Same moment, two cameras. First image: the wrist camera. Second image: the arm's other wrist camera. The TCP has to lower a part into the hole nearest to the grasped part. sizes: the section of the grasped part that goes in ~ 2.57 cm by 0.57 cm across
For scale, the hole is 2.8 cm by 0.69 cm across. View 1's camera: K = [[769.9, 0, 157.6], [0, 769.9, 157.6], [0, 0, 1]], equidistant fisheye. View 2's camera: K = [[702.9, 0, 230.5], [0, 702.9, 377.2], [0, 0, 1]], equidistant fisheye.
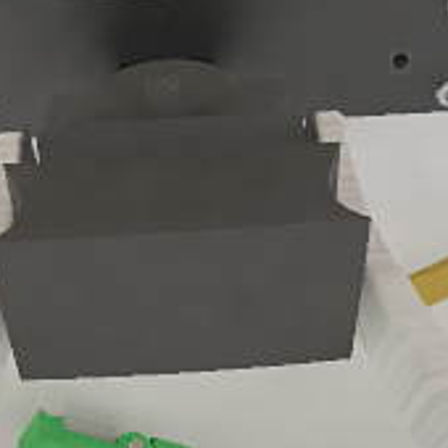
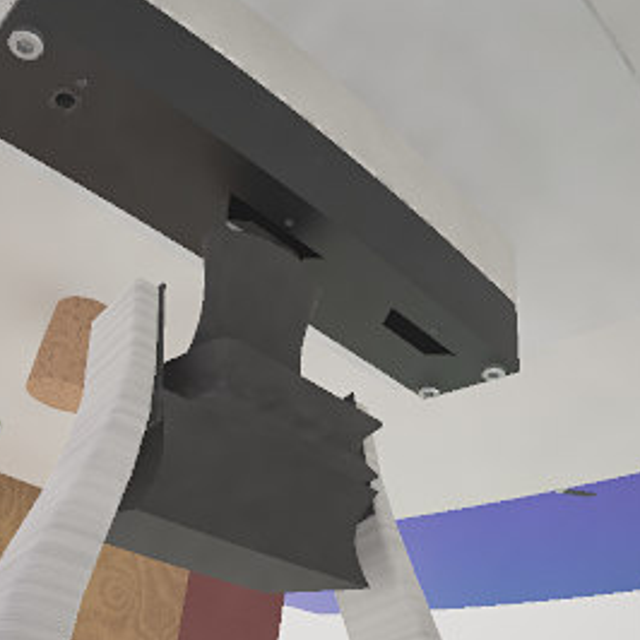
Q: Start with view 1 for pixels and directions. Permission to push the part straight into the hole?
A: Yes. It's lined up and straight, so guide it straight in.
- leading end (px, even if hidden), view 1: [166, 77]
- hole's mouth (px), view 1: [166, 74]
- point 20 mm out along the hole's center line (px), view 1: [169, 122]
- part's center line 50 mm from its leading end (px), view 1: [176, 224]
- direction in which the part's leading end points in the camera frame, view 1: [-0.02, -0.55, 0.84]
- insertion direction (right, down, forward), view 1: [-0.02, -0.55, 0.84]
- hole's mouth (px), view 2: [269, 233]
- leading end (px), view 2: [268, 238]
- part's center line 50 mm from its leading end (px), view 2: [231, 459]
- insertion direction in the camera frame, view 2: [0.16, -0.88, 0.44]
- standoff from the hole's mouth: 0.001 m
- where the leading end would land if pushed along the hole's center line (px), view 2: [269, 233]
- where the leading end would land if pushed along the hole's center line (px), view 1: [166, 74]
